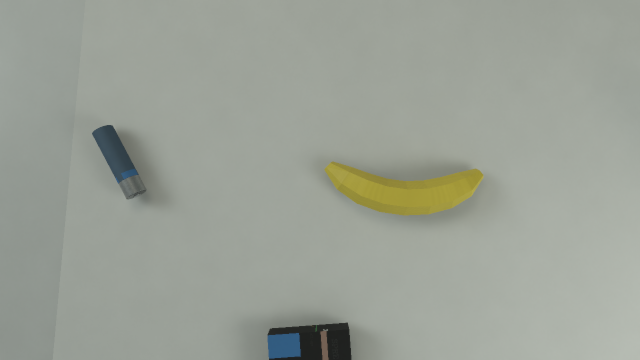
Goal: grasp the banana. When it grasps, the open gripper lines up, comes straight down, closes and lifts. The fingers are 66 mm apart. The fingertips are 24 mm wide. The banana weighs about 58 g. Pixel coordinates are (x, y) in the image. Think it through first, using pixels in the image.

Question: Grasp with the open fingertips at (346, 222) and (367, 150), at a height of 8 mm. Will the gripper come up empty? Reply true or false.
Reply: Way in: clear.
The fingers overlap it by 17 mm from their tips.
Width at the pads: 29 mm
Once gripped, the pads press on it head-on.
Weight: about 58 g
Center of mass: (404, 191), 40 mm horizontally from the middle of where it's gripped
The pads can hold that.
Answer: false
